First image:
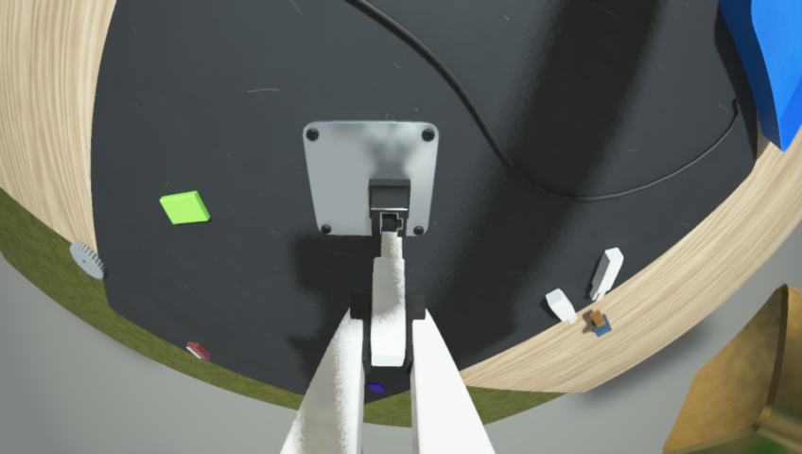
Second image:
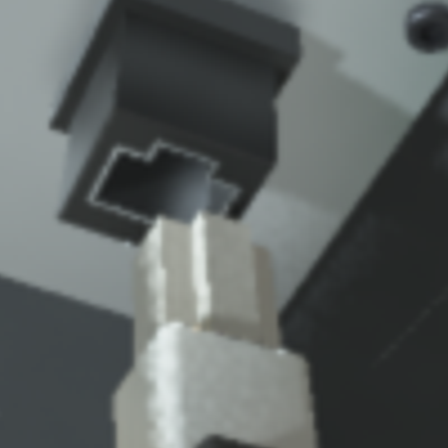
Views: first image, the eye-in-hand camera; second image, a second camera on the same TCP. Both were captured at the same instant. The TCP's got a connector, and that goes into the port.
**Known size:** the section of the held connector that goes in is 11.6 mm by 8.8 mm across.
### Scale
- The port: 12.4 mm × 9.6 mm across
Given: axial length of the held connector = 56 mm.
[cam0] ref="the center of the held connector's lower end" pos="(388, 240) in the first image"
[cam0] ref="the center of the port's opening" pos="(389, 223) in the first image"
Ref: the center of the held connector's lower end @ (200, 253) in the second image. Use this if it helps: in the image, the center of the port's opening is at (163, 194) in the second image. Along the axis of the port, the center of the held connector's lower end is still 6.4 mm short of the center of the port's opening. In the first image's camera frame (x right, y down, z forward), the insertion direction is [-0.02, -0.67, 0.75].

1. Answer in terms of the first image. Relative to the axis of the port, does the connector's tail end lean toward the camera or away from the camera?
away

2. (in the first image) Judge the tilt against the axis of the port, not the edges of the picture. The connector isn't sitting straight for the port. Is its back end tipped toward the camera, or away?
Away
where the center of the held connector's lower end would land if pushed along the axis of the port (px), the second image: (203, 207)
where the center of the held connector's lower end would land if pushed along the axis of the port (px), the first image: (389, 230)

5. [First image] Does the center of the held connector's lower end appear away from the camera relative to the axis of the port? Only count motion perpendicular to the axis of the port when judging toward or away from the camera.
yes

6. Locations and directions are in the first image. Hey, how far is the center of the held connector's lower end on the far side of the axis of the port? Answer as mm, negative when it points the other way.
4.3

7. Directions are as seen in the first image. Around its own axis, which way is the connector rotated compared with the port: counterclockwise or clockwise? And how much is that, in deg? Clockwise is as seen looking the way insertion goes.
clockwise, 2.1°
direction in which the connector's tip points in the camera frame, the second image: [-0.09, -0.70, 0.71]
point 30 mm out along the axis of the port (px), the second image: (145, 435)
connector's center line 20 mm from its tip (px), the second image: (212, 420)
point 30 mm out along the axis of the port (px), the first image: (388, 274)
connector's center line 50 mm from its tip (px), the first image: (387, 345)

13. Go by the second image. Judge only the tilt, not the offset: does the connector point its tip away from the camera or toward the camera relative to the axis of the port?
toward

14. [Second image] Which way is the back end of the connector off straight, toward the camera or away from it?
Away from the camera, by 1.9°.
